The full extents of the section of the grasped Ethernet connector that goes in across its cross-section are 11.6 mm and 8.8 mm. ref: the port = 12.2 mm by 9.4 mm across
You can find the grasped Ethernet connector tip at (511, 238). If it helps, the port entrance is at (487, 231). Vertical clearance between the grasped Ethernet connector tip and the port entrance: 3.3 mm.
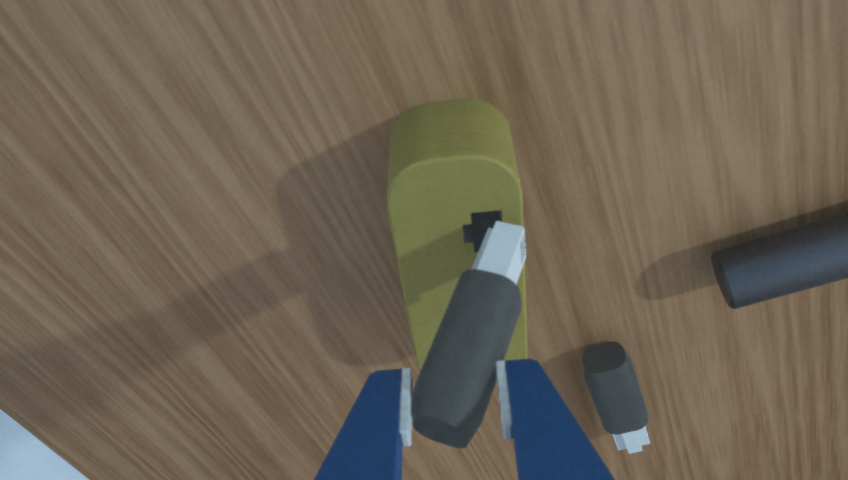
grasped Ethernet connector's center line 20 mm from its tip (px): (484, 309)
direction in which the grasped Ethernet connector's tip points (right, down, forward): [0.36, -0.78, 0.52]
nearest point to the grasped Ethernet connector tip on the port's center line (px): (488, 240)
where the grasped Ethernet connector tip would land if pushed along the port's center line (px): (510, 229)
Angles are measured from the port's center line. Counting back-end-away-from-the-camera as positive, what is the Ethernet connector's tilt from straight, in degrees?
13 degrees
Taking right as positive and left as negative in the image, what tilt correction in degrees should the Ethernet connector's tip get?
-24°
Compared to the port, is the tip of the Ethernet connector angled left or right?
Right.
